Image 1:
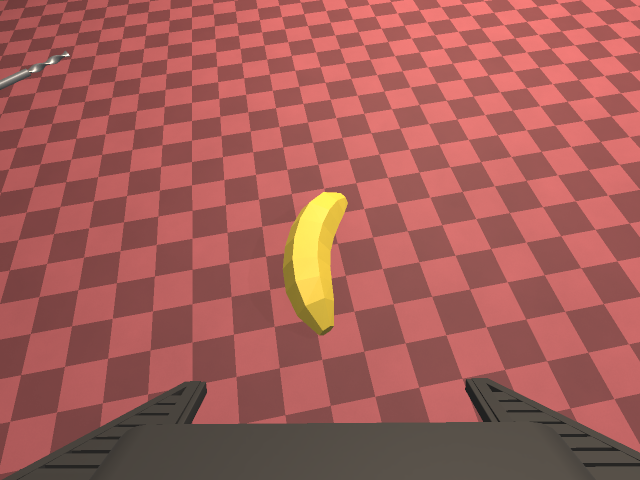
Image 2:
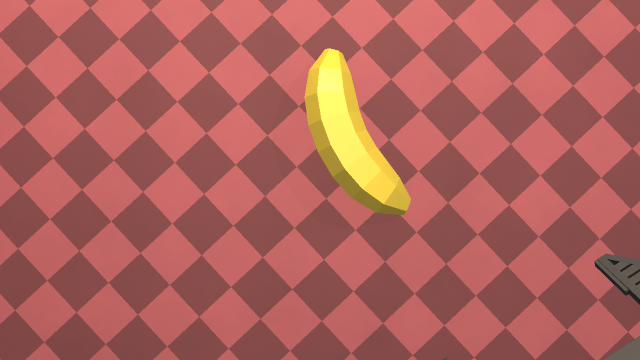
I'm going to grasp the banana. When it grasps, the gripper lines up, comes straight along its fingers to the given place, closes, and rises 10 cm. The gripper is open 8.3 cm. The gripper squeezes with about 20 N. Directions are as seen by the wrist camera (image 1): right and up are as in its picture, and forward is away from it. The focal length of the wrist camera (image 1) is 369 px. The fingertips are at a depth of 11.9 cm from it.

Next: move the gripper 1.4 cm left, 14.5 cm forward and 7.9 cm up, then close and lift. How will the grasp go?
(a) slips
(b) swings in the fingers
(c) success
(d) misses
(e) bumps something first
d

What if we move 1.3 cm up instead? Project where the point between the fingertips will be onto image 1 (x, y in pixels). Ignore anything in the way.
[334, 344]

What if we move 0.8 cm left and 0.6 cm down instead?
[309, 402]

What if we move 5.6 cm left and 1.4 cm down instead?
[159, 429]

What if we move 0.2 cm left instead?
[327, 385]

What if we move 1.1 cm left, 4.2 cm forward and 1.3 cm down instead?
[305, 376]

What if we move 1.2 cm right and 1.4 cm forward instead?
[365, 369]

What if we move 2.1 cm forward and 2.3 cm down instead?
[332, 425]
